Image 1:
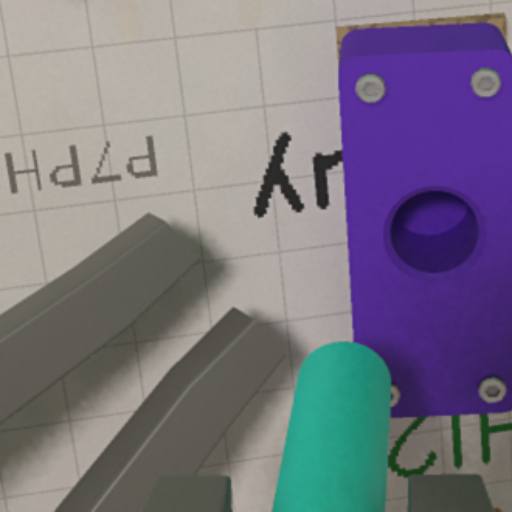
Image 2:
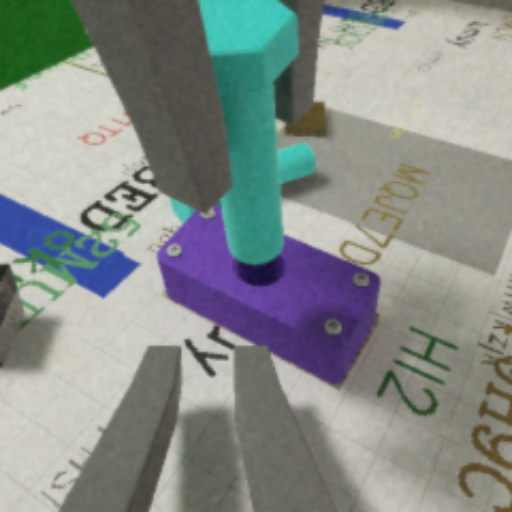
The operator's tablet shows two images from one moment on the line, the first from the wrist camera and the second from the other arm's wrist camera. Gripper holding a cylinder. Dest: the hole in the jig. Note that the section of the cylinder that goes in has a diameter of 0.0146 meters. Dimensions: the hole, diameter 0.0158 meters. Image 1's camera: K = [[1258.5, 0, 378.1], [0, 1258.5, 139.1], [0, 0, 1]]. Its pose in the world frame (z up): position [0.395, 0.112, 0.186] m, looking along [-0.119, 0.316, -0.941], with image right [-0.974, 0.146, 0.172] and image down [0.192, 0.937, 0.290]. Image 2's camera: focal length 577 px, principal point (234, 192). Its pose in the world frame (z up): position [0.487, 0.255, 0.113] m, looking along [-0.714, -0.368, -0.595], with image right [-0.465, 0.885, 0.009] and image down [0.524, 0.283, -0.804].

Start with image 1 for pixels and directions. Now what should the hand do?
Tilt the cylinder's rear end 2° to the right, pivoting on its tip. Move the cylinder 0.0162 m to the right and 0.0104 m nearer to the camera. Then guide it straight in.
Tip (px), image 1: (344, 384)
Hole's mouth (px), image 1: (434, 234)
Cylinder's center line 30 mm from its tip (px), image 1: (330, 495)
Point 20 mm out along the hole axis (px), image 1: (441, 281)
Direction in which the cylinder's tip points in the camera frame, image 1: [0.03, -0.30, 0.95]
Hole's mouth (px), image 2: (260, 264)
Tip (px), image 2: (256, 241)
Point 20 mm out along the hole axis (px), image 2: (257, 222)
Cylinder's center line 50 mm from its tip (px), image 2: (236, 84)
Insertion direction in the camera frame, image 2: [0.08, 0.71, 0.70]
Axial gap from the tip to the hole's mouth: 0.0337 m
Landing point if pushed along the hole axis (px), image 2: (262, 314)
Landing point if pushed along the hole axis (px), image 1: (347, 292)
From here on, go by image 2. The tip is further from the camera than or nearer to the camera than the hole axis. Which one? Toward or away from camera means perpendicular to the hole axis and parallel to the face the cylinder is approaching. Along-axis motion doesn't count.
Nearer
